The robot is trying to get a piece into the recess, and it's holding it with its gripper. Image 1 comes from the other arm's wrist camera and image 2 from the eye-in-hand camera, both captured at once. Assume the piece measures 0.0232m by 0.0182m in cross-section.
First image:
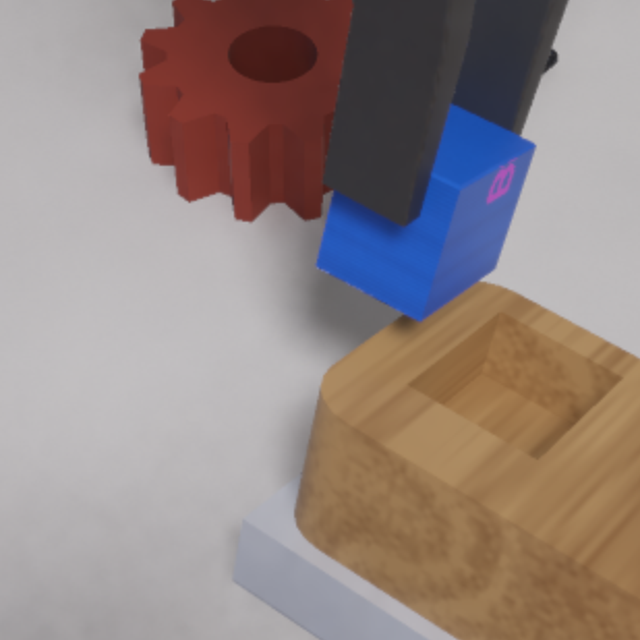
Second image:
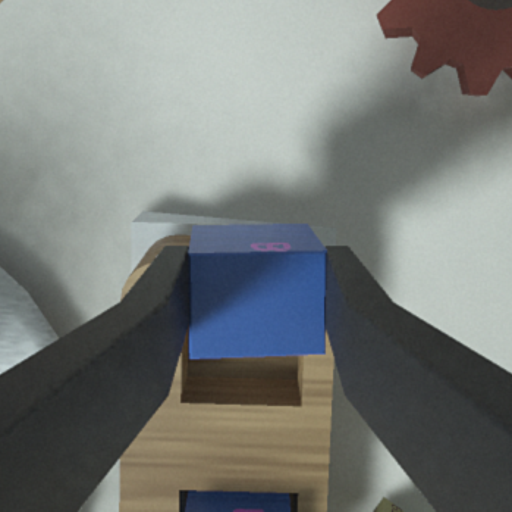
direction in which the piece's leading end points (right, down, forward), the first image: [-0.21, 0.74, 0.64]
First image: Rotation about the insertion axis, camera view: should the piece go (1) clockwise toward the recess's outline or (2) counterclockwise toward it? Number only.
1
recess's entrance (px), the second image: [242, 357]
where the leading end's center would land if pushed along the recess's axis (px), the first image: [397, 308]
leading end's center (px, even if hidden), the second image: [250, 267]
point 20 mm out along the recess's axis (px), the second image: [240, 406]
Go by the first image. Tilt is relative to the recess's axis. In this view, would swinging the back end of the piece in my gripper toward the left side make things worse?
No
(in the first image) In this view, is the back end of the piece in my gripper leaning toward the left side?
No
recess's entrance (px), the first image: [518, 381]
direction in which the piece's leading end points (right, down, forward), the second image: [-0.07, -0.11, 0.99]
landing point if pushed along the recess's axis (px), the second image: [250, 258]
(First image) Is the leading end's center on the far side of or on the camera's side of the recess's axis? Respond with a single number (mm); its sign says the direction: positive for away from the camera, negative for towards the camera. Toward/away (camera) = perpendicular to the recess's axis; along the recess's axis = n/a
9.6
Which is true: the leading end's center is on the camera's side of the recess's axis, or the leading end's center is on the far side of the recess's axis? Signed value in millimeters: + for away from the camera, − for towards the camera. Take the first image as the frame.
9.6
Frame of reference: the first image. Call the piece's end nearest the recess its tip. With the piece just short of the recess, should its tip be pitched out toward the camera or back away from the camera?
Back away from the camera
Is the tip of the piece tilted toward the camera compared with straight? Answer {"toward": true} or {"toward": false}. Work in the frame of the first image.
{"toward": true}
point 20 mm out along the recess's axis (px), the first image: [557, 266]
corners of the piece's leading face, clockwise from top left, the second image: [194, 226], [305, 225], [304, 307], [195, 310]
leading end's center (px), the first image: [407, 270]
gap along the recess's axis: 7.0 mm
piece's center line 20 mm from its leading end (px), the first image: [442, 146]
